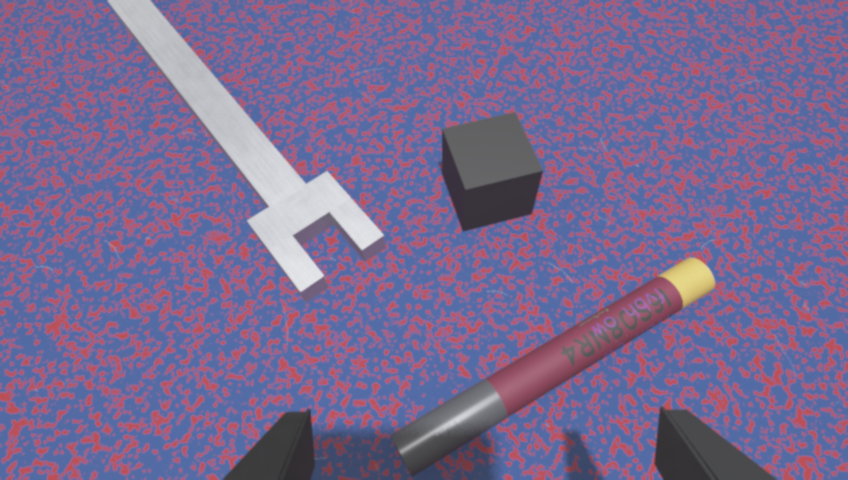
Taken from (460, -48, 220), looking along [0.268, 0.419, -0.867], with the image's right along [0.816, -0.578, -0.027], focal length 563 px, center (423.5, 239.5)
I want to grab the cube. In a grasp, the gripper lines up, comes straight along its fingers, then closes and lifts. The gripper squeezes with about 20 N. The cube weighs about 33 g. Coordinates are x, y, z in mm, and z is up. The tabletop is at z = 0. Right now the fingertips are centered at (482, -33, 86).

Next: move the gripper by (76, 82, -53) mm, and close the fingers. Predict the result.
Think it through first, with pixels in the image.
Open fingertips: (400, 179) and (592, 176)
Their height above the table: 33 mm
Way in: clear.
The fingers overlap it by 4 mm from their tips.
They meet a corner or a slope.
That's too steep for friction to hold.
Answer: It slips out of the fingers as they lift.

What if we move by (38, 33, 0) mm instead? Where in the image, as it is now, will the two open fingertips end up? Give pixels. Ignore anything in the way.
(374, 250) and (664, 246)

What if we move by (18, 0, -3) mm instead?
(378, 395) and (704, 393)
